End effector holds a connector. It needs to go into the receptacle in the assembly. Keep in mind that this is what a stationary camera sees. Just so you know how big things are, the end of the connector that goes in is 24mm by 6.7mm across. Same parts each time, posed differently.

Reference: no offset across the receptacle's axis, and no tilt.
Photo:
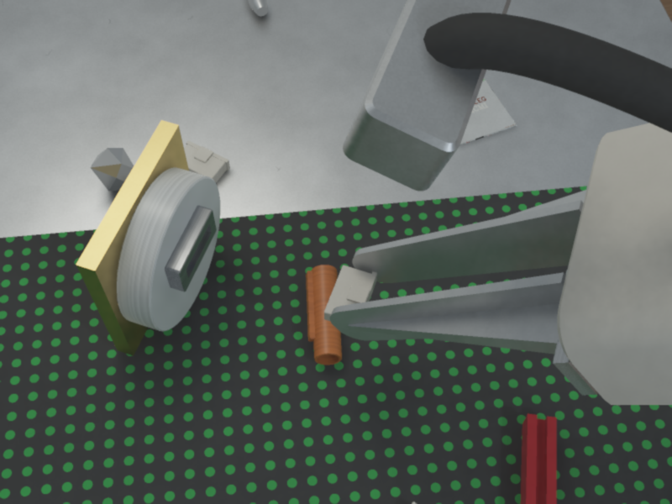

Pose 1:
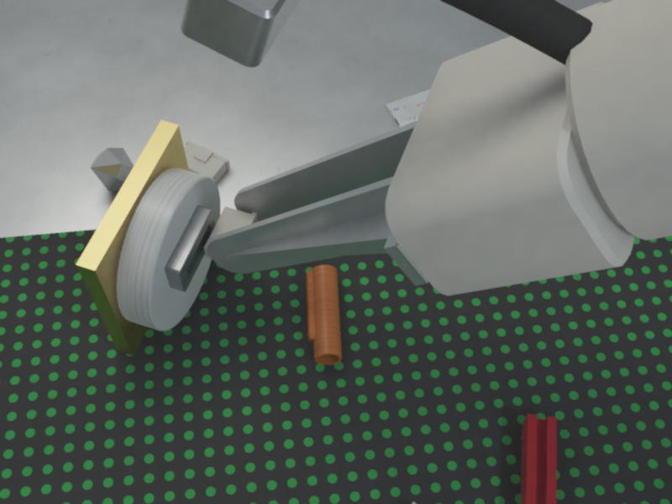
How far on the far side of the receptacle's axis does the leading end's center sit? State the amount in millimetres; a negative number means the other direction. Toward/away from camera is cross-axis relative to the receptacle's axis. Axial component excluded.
10

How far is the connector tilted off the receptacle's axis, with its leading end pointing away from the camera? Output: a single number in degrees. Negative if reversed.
0

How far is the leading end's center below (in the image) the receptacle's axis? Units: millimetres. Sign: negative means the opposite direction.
-10

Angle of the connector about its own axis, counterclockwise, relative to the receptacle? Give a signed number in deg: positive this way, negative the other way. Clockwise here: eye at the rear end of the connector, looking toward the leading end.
-3

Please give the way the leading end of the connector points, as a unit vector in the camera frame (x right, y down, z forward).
[-0.95, -0.28, 0.17]
